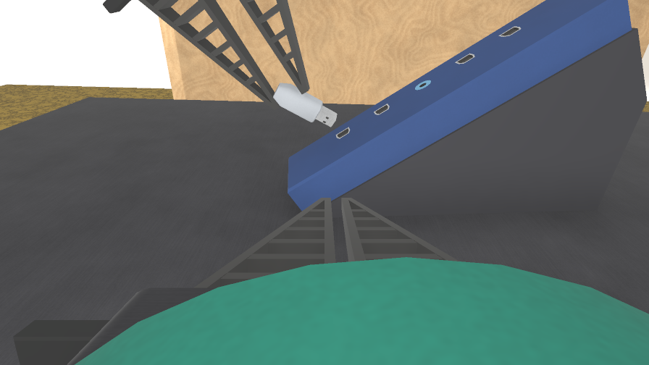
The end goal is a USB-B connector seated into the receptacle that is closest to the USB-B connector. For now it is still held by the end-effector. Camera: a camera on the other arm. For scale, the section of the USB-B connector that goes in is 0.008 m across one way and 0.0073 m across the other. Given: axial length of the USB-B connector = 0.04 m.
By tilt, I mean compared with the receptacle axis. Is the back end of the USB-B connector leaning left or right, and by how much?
Left, 28.4°
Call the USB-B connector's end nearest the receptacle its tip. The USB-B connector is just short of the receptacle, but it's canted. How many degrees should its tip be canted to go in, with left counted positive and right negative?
+28.4°
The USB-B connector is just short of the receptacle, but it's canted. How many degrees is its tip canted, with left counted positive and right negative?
-28.4°
